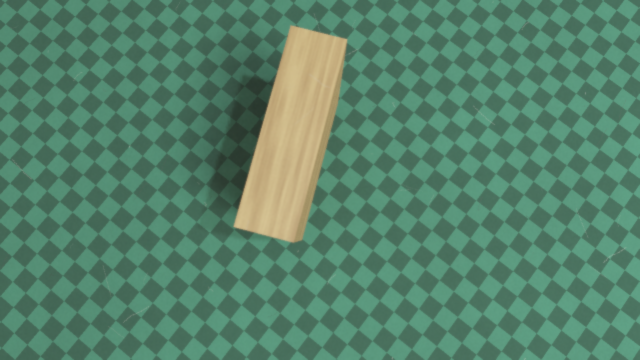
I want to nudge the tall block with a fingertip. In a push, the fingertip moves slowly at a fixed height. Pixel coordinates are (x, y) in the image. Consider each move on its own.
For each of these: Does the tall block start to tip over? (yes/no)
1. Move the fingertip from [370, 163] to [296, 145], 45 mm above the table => yes
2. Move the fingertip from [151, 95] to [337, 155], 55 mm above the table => yes
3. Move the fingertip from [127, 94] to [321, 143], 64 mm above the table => yes
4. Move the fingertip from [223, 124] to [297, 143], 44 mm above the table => yes
